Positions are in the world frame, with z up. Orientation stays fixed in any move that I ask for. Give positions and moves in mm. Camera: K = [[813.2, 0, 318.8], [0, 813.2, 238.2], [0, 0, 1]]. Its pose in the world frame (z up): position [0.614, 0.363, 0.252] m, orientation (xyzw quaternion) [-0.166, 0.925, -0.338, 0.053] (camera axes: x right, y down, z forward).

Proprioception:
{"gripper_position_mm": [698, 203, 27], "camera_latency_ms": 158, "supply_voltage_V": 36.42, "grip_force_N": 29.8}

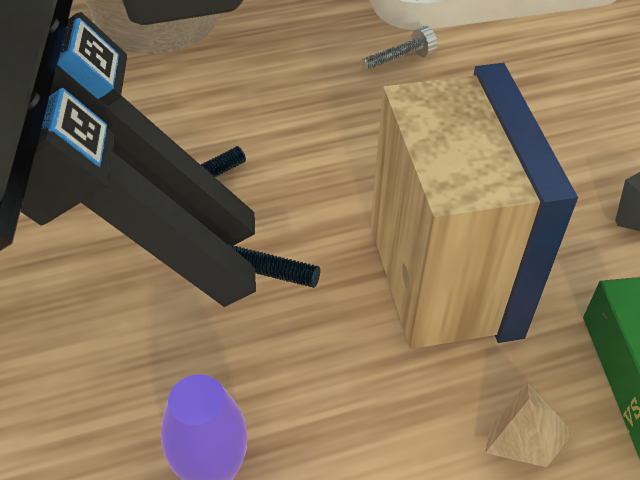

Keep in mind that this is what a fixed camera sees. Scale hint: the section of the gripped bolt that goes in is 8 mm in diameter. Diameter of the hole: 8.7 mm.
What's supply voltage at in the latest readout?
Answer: 36.42 V
